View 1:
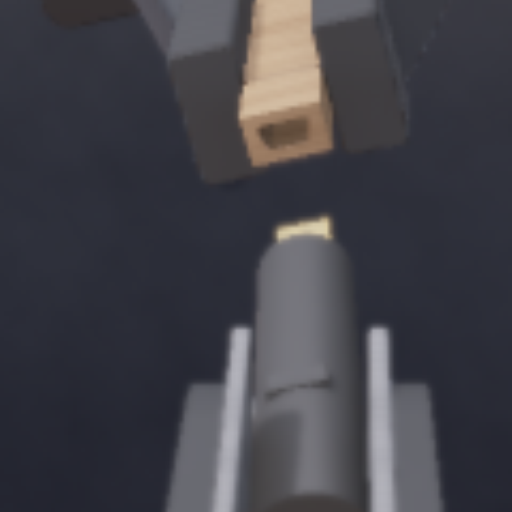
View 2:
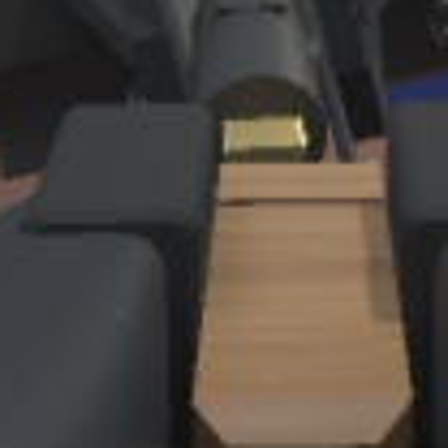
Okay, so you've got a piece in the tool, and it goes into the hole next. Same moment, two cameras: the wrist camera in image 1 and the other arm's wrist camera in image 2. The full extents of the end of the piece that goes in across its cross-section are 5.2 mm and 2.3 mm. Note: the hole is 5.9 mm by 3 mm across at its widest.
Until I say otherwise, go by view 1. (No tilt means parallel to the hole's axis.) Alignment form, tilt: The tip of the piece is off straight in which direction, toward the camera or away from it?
The tip is off straight by 2° away from the camera.
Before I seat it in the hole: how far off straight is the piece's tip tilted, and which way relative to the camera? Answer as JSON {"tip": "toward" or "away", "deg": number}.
{"tip": "away", "deg": 2}
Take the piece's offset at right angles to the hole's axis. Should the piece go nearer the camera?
Yes
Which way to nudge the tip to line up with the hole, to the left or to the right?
Left
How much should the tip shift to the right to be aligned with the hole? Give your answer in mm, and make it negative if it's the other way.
-2.5
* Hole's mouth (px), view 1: (285, 134)
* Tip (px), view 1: (304, 234)
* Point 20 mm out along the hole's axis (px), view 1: (278, 235)
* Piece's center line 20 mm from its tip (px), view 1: (307, 357)
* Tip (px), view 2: (265, 163)
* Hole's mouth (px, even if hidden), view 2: (300, 214)
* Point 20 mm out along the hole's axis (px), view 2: (300, 136)
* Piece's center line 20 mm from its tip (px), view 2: (257, 91)
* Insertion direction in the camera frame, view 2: [0.06, 0.22, -0.97]
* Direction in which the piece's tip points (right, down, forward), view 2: [0.10, 0.24, -0.97]
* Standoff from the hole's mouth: 18.5 mm
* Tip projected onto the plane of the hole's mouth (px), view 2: (262, 239)
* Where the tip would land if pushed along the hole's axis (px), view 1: (308, 140)
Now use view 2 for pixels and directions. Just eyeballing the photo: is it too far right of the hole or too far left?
It's too far left.
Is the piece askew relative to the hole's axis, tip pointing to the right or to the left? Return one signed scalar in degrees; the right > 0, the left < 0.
+2
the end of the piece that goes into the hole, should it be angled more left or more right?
left
